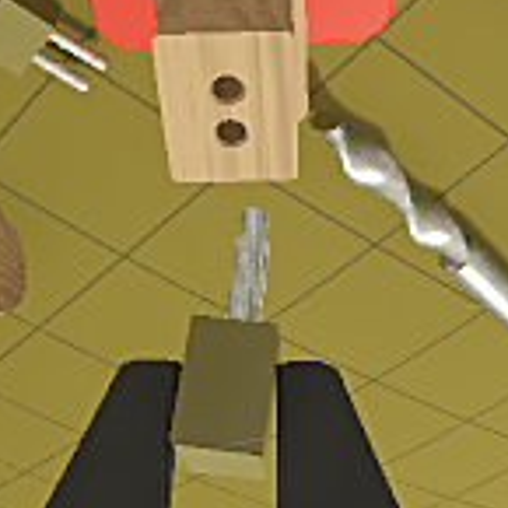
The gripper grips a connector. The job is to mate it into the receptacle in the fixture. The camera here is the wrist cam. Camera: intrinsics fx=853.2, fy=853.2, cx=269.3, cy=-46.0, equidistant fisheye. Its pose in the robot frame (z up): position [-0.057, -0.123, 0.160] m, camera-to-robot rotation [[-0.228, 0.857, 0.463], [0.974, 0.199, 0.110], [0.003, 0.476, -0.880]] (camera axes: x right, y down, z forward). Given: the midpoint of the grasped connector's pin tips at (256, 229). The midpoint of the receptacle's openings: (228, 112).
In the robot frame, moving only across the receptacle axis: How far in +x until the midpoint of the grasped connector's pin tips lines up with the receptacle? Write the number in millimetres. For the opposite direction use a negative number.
+3.0
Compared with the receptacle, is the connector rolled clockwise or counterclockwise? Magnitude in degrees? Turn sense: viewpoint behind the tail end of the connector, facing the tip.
Clockwise, 2°
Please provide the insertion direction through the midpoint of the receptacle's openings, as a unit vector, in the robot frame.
[0.00, 0.00, -1.00]
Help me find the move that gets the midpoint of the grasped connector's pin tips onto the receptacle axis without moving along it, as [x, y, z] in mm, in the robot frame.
[3.0, -3.6, 0.0]
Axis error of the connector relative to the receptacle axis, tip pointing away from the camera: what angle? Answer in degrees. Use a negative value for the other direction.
-18
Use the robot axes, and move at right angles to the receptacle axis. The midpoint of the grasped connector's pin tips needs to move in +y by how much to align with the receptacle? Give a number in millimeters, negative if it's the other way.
-3.6
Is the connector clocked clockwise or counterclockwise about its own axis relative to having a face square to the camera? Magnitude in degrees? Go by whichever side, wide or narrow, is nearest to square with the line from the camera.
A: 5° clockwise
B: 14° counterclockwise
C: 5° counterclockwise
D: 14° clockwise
C
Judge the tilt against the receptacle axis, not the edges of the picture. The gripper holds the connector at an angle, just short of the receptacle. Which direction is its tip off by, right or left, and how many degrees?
Right, 6 degrees
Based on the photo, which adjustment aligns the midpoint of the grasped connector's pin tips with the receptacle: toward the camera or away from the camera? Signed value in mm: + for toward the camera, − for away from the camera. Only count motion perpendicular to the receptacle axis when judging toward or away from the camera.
-2.2
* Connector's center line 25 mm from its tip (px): (226, 432)
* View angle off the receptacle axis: 39°
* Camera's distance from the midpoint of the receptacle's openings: 12.2 cm
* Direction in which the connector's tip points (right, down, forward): [0.12, -0.71, 0.69]
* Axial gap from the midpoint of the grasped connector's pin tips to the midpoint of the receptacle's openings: 24.8 mm
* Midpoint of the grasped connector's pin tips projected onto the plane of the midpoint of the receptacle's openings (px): (257, 101)
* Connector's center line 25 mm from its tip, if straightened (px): (254, 408)
